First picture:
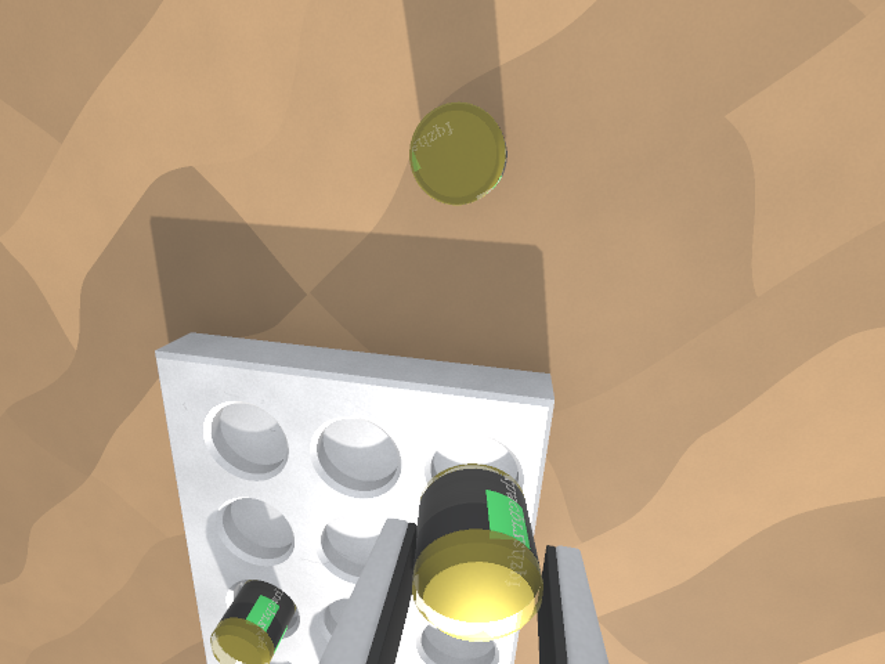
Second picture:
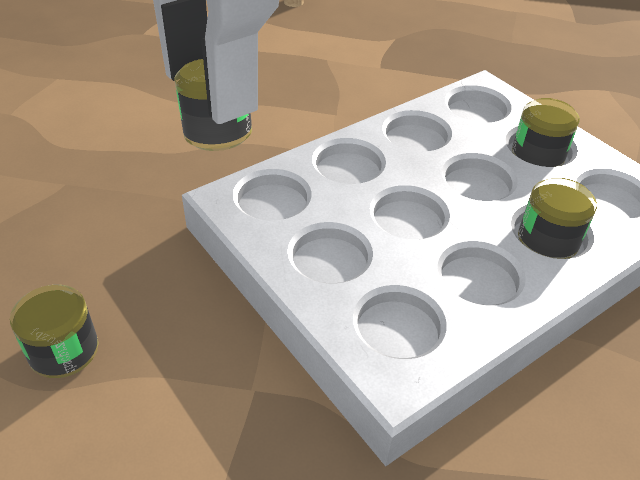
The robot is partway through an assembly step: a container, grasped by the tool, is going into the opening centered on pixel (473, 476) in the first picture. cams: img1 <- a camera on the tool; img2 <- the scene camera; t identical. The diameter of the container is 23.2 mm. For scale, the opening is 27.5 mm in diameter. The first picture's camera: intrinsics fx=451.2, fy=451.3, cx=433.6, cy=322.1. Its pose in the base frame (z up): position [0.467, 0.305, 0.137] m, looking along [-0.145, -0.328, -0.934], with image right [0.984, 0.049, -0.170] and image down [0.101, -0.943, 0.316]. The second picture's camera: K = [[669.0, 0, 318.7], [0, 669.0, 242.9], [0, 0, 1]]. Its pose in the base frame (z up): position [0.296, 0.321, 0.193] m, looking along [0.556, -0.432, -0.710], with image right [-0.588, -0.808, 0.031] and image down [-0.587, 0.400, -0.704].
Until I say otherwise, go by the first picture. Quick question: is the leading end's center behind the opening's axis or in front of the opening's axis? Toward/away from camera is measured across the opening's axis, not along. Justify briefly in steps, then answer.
The first picture: leading end at (472, 500), opening at (473, 476)
The second picture: leading end at (218, 136), opening at (272, 193)
Let g be the gap along the axis, d the offset away from the first picture's camera, and s the offset to the right in the first picture
s ≈ 0.5 mm
In the first picture it looks 5.0 mm out along the axis: 0.61 g + 0.79 d = 5.0
In the second picture it looks -17.9 mm across the axis (right is positive): 0.86 d - 0.5 s = -17.9
Solving: g = 34.8 mm, d = -20.5 mm
Answer: In front
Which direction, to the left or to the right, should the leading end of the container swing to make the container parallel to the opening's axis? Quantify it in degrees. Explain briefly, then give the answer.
Leading end at (472, 500)
20 mm back along its center line: (476, 580)
If it were straight, that would be at (461, 576)
The difference has a component of 15.5 px to the right
At about 5.61 px/mm, that's 15.5 / 5.61 = 2.8 mm
Its rear end leans asin(2.8 / 20) = 8° that way, so its leading end points to the left
Answer: 8 degrees right
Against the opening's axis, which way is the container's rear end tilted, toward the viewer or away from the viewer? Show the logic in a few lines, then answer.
Leading end at (472, 500)
20 mm back along its center line: (476, 580)
If it were straight, that would be at (461, 576)
The difference has a component of 2.2 px away from the viewer
At about 4.19 px/mm, that's 2.2 / 4.19 = 0.5 mm
Its rear end leans asin(0.5 / 20) = 1° that way, so its leading end points toward the viewer
Answer: Away
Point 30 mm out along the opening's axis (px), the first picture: (462, 553)
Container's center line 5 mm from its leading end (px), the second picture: (217, 123)
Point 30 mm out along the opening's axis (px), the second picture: (270, 130)
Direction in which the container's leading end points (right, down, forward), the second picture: [0.02, 0.79, 0.61]
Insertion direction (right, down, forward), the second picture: [-0.03, 0.70, 0.71]
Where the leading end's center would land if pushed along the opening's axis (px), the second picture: (225, 211)
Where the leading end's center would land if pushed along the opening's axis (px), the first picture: (482, 419)
